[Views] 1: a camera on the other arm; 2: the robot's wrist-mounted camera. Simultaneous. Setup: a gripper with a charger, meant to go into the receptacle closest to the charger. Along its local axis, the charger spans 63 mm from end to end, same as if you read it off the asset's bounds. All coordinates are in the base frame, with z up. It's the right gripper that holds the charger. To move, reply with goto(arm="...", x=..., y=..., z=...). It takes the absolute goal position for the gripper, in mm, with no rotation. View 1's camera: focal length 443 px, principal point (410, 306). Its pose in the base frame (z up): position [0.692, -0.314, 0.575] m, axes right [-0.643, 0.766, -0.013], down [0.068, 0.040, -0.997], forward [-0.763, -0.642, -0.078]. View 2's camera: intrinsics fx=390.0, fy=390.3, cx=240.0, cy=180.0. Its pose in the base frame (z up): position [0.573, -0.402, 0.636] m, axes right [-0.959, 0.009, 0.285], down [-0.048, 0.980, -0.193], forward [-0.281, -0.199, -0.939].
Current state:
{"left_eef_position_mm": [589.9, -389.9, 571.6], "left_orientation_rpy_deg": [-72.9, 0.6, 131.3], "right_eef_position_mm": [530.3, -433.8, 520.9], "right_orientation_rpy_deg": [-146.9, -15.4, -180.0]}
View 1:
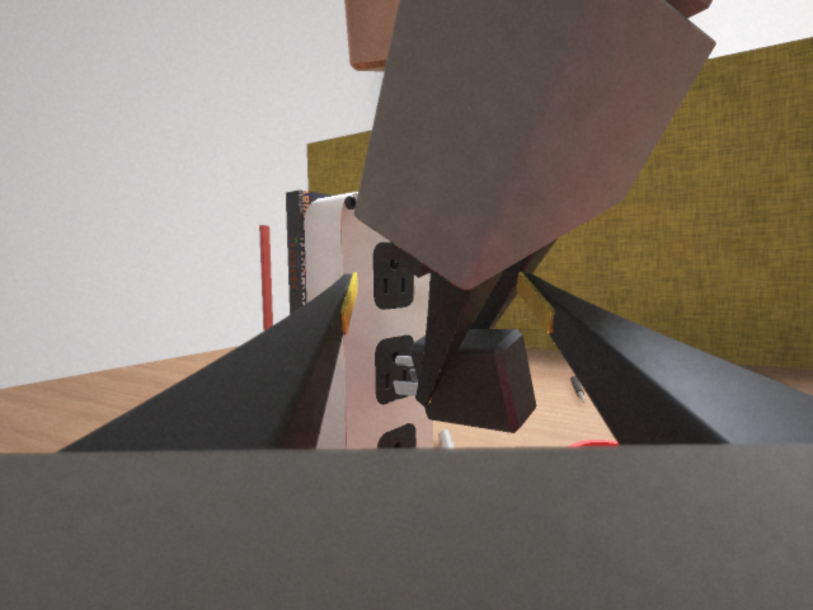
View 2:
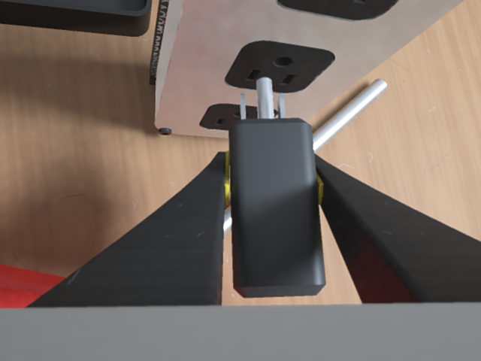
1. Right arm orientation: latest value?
[-146.9, -15.4, -180.0]
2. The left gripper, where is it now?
[589.9, -389.9, 571.6]
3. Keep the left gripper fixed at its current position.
goto(arm="left", x=589.9, y=-389.9, z=571.6)
